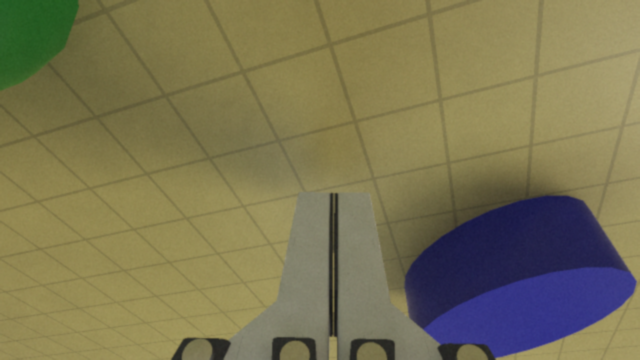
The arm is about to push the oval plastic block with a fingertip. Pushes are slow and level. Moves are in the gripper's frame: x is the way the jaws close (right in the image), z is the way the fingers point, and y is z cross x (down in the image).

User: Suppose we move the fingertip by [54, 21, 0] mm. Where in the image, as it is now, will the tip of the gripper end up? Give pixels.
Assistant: [524, 269]

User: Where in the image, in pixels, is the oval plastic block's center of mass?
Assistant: [496, 288]

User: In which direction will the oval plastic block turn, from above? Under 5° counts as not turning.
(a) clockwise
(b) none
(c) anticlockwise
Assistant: a
